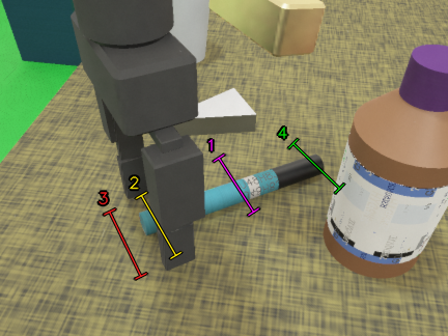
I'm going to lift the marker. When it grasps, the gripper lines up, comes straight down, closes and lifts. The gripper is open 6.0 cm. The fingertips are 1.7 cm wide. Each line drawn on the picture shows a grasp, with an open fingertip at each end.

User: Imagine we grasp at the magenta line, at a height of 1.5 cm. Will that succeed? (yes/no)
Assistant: no
